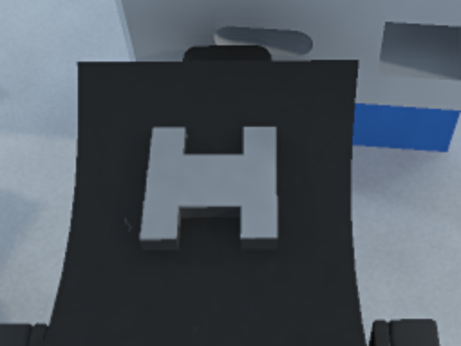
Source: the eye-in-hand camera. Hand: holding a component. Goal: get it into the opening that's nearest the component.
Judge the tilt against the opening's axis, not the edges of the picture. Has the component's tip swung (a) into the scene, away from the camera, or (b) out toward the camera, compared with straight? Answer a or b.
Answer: a
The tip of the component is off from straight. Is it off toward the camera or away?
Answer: away
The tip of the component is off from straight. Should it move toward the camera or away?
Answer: toward
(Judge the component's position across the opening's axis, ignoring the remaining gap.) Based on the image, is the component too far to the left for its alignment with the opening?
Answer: Yes
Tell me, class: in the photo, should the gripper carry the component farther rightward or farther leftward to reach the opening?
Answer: It should carry it farther rightward.
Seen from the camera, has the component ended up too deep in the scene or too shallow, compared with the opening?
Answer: Too deep
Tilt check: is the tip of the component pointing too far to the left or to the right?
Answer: left
